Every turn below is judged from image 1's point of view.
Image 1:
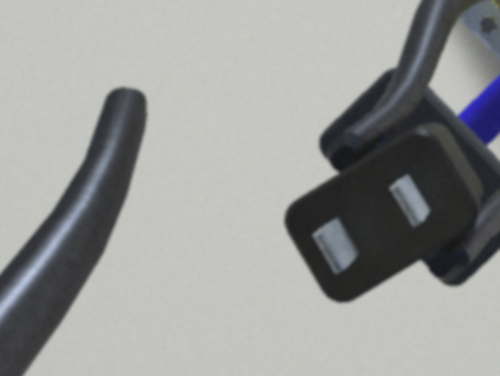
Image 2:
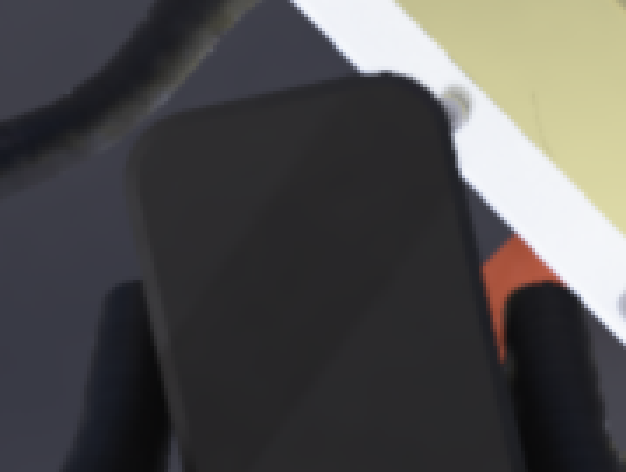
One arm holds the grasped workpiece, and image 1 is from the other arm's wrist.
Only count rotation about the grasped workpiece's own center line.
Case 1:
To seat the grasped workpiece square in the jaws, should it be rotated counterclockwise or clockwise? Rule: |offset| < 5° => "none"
counterclockwise
